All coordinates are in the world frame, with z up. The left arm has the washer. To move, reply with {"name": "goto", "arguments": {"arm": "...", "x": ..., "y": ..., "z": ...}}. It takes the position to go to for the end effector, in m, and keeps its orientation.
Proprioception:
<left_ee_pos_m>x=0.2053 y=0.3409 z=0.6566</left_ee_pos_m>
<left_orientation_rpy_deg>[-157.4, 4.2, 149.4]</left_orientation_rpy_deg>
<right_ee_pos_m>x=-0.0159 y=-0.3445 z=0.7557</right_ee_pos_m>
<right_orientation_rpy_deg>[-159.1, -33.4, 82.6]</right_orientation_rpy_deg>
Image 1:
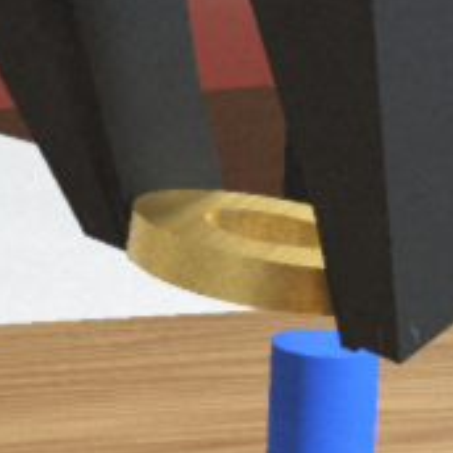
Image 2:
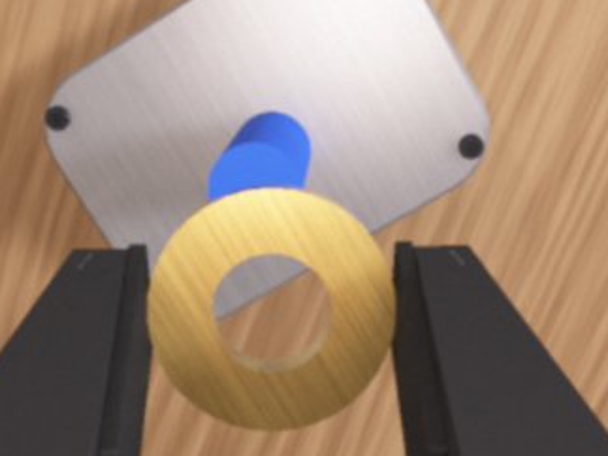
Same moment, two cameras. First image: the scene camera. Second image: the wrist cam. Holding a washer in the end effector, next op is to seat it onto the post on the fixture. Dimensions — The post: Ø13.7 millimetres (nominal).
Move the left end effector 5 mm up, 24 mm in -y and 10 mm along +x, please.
{"name": "goto", "arguments": {"arm": "left", "x": 0.2153, "y": 0.3169, "z": 0.6616}}
